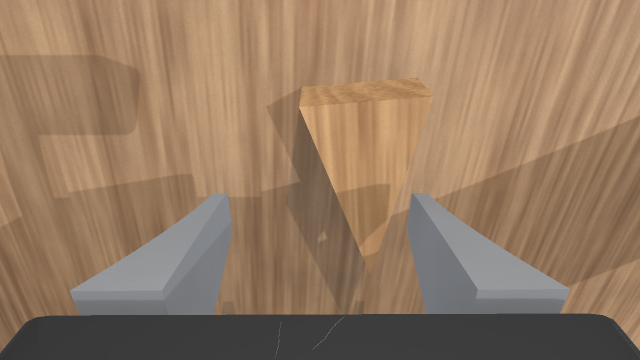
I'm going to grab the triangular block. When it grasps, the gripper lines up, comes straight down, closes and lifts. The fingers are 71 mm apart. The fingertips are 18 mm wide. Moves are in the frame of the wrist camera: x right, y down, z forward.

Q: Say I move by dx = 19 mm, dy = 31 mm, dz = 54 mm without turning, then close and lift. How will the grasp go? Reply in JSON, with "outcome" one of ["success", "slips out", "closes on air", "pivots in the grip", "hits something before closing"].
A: {"outcome": "success"}

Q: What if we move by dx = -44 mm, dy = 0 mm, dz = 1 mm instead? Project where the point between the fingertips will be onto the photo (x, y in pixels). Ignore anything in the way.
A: (208, 211)

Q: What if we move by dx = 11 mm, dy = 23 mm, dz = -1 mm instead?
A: (348, 270)

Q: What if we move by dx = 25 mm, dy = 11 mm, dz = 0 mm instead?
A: (382, 240)

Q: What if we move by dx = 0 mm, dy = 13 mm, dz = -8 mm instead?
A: (319, 248)
